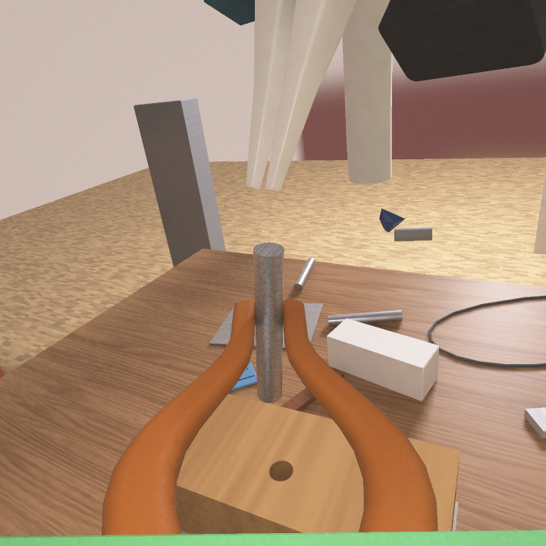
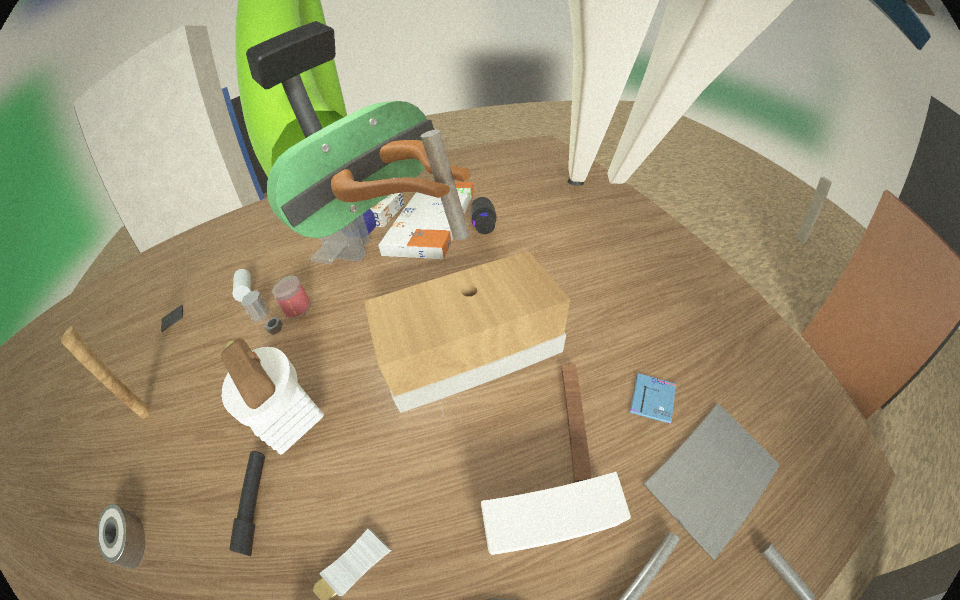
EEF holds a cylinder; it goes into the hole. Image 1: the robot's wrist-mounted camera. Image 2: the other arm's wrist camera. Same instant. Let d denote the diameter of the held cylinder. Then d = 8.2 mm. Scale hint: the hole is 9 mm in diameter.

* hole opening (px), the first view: [281, 470]
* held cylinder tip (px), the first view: [269, 393]
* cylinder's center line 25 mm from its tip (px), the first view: [269, 333]
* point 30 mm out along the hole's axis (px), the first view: [270, 409]
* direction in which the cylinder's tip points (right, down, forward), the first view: [0.00, 0.86, 0.51]
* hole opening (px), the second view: [469, 291]
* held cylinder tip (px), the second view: [461, 235]
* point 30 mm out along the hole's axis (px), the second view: [464, 247]
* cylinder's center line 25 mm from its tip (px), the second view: [447, 191]
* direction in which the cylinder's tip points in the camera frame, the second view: [0.21, 0.67, 0.71]
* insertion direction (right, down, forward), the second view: [0.06, 0.71, 0.70]
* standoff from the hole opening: 37.5 mm
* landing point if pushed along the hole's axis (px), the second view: [467, 290]
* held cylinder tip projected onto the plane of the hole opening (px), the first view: [282, 472]
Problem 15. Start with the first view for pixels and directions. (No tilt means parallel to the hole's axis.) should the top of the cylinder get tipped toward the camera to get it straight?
no
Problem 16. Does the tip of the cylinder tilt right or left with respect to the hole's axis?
left
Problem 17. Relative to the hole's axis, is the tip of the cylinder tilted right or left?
left
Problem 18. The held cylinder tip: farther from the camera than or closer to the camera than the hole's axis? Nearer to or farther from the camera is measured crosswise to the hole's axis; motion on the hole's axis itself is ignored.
closer
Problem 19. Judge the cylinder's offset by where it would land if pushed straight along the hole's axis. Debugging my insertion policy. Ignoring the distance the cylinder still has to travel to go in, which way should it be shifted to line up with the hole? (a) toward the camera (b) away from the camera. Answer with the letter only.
b
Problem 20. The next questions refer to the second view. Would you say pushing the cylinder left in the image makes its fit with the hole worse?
Yes
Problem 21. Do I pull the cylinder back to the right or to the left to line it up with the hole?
right
